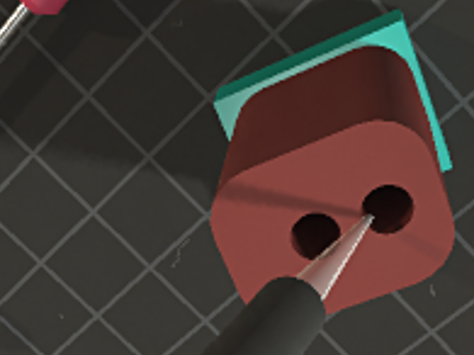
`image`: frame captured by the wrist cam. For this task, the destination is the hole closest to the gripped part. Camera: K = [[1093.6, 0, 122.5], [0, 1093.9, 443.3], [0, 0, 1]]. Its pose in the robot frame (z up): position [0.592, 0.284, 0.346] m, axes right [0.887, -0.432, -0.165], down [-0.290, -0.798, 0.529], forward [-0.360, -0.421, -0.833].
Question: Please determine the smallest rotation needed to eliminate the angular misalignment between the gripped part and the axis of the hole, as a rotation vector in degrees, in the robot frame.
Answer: [7, 15, 0]
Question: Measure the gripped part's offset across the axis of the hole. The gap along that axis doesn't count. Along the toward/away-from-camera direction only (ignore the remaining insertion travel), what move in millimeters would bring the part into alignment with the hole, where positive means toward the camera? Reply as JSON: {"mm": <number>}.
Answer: {"mm": 1}
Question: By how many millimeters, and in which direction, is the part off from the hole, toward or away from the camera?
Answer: 1 mm away from the camera
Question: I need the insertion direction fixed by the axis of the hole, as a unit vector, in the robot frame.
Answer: [0.00, 0.00, -1.00]
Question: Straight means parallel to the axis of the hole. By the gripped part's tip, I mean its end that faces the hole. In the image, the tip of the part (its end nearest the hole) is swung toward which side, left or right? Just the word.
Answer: right
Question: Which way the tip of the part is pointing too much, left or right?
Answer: It points too much to the right.
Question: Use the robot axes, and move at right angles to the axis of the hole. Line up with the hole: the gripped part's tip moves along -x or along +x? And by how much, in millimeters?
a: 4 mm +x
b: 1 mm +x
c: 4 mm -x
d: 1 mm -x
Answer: a
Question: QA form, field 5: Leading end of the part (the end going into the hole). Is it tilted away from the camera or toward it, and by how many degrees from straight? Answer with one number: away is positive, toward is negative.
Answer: 3.5°
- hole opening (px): (387, 209)
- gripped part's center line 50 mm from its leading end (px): (288, 313)
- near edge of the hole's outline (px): (385, 184)
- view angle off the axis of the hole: 20.3°
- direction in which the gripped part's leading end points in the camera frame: [0.44, -0.48, 0.76]
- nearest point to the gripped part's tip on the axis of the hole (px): (387, 210)
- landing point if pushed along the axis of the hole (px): (369, 216)
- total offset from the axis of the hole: 4 mm
